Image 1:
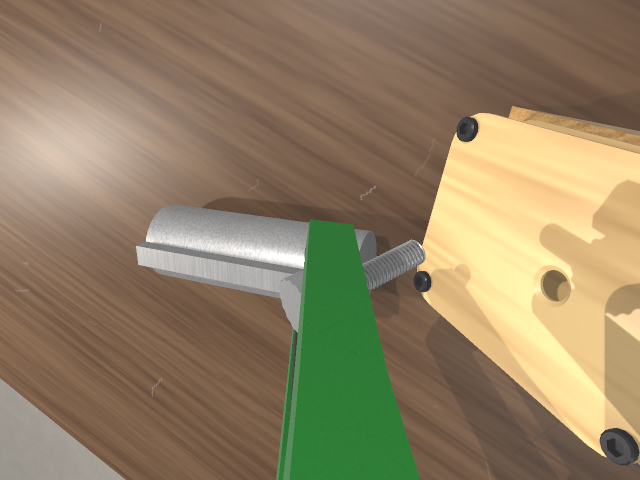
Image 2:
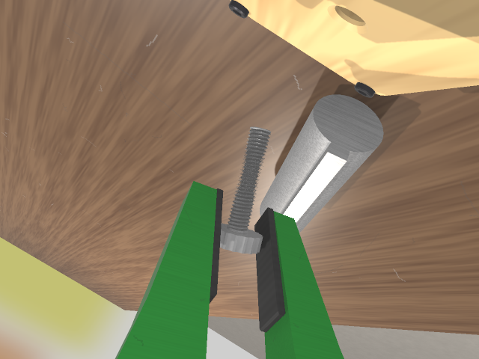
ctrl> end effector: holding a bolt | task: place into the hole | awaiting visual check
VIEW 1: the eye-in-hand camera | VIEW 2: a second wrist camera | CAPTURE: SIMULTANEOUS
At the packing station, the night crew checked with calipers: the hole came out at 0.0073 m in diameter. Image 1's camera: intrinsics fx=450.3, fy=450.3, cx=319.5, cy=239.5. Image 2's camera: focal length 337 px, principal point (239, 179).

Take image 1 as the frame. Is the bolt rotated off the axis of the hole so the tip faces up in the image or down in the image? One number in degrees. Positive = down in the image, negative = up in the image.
-20

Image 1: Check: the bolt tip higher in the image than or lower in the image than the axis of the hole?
Higher

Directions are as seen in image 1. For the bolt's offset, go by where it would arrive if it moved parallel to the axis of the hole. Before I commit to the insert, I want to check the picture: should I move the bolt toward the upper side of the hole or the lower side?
Move it toward the lower side in the picture.

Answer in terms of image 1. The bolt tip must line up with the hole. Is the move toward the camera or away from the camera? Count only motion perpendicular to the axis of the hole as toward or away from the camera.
Toward

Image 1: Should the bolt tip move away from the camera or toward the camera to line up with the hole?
Toward
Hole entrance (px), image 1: (551, 286)
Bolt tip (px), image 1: (416, 251)
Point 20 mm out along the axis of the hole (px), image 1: (487, 292)
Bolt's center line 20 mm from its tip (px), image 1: (346, 287)
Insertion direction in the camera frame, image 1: [0.90, -0.02, 0.44]
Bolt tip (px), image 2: (260, 129)
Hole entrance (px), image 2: (347, 19)
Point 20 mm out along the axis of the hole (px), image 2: (295, 103)
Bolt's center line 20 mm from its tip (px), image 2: (243, 202)
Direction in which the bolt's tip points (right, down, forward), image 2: [0.23, -0.97, -0.02]
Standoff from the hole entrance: 29.0 mm
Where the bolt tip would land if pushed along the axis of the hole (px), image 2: (321, 29)
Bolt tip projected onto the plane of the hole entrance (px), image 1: (508, 248)

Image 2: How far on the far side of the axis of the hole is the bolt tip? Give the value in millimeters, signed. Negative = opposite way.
+14.2

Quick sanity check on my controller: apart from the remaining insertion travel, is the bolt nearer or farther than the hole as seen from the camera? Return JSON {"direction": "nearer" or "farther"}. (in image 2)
{"direction": "farther"}
